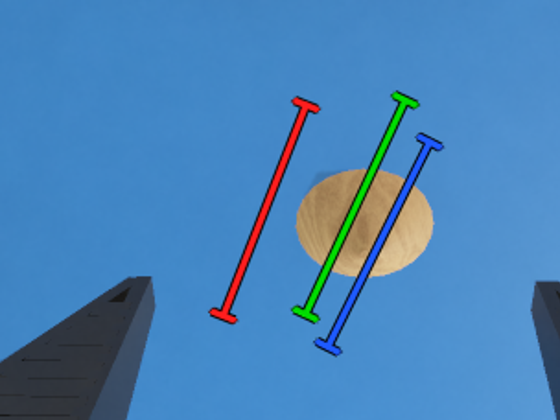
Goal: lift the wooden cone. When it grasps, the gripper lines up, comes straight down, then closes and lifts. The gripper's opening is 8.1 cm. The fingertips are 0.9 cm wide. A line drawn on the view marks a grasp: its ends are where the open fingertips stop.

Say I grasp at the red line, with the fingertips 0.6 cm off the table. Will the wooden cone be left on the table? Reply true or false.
true
